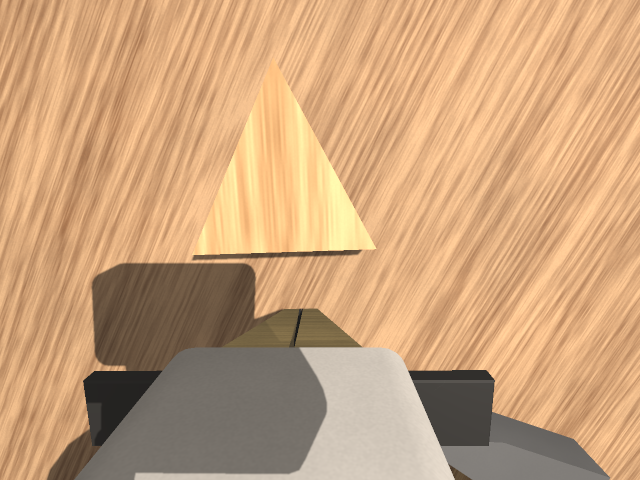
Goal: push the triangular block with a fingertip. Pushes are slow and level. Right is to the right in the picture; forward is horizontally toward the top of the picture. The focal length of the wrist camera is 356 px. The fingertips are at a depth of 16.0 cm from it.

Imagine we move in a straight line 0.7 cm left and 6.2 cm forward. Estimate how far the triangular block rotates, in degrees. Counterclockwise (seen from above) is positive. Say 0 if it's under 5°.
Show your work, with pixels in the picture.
The push goes from [301, 323] to [283, 184].
In the picture, it goes mostly up.
The center of mass is at [282, 190].
The push's line passes through the center of mass.
Pushing up, through the center of mass, slides it with almost no turn.
Answer: 0
